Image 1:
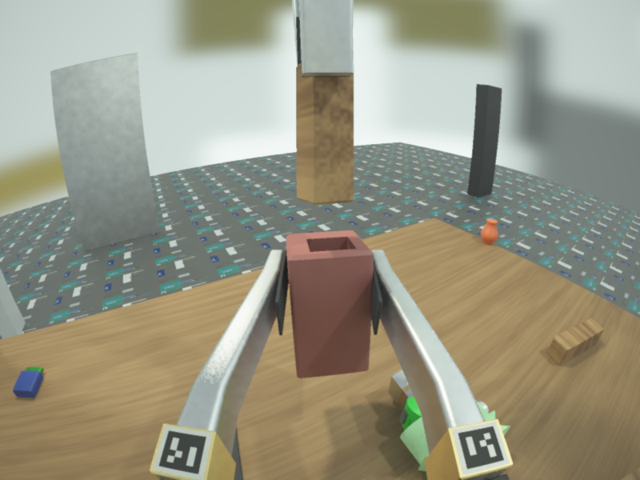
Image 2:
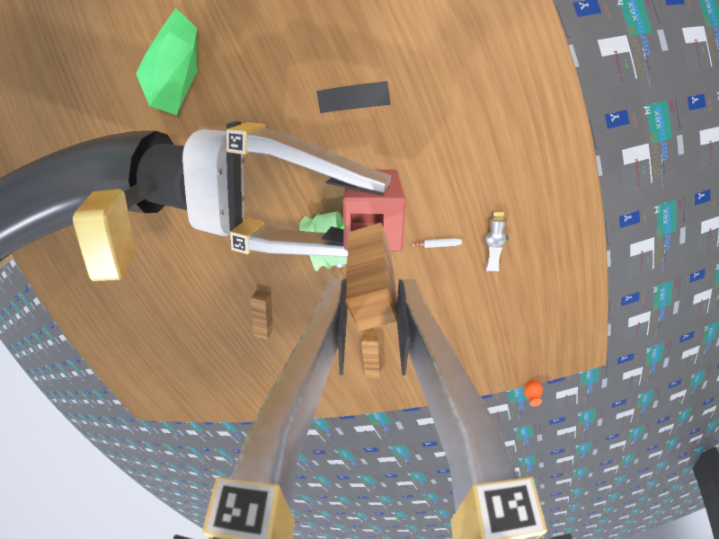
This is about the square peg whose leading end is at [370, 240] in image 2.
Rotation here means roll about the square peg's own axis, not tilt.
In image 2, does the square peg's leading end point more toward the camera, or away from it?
Away
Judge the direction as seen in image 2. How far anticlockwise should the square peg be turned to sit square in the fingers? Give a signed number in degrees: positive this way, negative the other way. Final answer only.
-19
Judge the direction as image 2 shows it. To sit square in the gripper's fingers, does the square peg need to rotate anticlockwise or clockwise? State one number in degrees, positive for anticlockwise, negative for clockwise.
-19
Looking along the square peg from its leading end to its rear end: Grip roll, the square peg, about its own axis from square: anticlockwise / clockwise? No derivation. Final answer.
Clockwise
